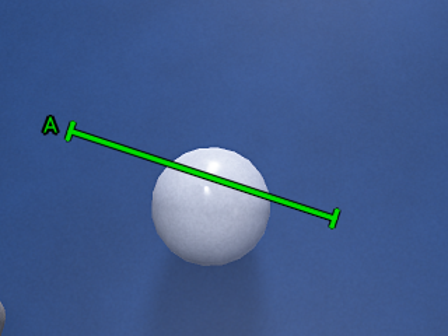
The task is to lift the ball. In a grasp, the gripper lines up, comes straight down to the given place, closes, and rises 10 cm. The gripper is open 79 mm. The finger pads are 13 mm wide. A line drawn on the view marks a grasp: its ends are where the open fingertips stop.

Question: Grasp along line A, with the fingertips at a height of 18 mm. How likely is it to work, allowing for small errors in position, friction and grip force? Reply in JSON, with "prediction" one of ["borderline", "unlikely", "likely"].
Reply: {"prediction": "likely"}
